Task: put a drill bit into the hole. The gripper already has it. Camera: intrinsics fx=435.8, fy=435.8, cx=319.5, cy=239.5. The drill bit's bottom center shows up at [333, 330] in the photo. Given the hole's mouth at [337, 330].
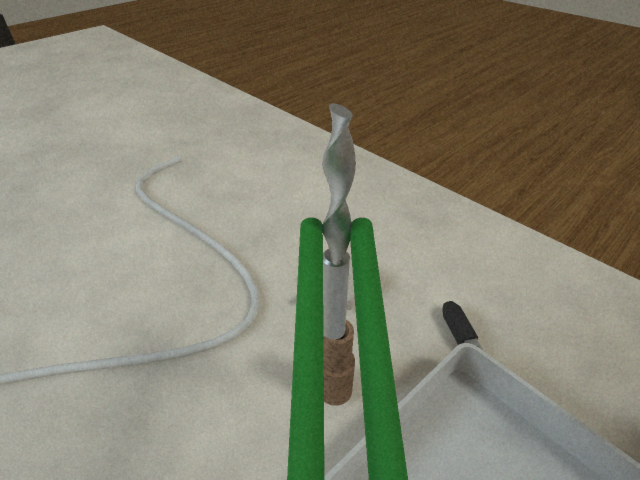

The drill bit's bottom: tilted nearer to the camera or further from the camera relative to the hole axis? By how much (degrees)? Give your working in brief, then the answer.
If it were straight, the drill bit would be seen about 36° from end-on
It's seen about 36° from end-on
Its top leans 36 - 36 = 0°
So: 0°

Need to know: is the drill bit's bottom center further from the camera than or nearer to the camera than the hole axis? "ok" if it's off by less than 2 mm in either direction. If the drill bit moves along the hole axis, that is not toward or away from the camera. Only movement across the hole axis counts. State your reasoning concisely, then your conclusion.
Bottom at [333, 330], hole at [337, 330]
Gap along the axis ≈ 19.3 mm
Pushed straight in, it lands at [332, 355]
Its miss has a component of 25.8 px nearer to the camera
Scale that way ≈ 1.76 px/mm
Offset = 25.8 / 1.76 = 14.7 mm
So: nearer

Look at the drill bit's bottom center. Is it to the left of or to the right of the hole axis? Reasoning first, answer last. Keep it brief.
Bottom at [333, 330], hole at [337, 330]
Gap along the axis ≈ 19.3 mm
Pushed straight in, it lands at [332, 355]
Its miss has a component of 4.5 px to the left
Scale that way ≈ 2.09 px/mm
Offset = 4.5 / 2.09 = 2.2 mm
So: left

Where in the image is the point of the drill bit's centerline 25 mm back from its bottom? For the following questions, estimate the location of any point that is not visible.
[334, 292]

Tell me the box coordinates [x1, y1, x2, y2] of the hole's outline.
[326, 321, 349, 339]

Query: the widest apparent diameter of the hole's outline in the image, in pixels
22 px

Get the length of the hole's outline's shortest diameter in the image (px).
18 px

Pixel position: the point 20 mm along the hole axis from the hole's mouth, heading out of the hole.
[339, 304]

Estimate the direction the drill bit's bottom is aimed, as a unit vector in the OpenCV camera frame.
[0.00, 0.75, 0.67]

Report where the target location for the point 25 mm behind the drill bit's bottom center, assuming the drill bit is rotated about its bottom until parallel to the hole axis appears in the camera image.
[334, 293]
